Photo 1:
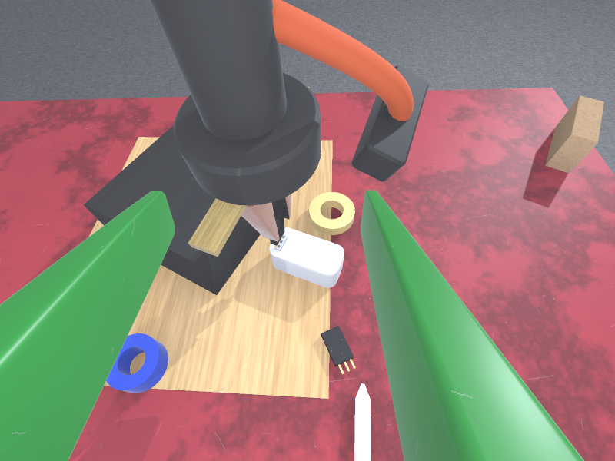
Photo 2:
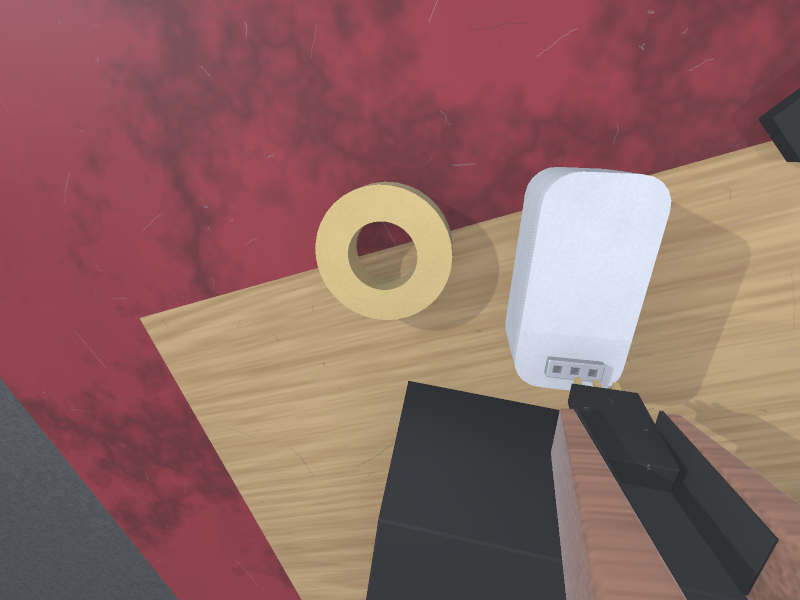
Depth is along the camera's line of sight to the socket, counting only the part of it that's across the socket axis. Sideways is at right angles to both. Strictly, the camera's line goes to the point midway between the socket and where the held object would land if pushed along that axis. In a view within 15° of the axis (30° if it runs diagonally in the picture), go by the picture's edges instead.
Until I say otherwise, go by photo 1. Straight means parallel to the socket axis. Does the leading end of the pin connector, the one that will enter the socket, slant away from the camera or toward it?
toward
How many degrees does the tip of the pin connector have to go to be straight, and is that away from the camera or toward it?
5.1°, away from the camera
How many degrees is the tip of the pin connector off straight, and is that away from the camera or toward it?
5.1°, toward the camera
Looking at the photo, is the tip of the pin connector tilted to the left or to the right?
To the left.
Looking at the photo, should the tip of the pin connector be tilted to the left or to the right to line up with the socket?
To the right.
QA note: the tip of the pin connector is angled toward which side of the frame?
Left
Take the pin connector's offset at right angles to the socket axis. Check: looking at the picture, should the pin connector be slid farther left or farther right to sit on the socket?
Farther right
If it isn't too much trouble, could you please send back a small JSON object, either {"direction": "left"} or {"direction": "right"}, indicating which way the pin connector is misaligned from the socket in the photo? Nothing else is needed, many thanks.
{"direction": "left"}
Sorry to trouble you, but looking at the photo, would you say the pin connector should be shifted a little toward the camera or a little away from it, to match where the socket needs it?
away
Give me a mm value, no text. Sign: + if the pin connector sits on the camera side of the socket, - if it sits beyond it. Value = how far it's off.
3.6
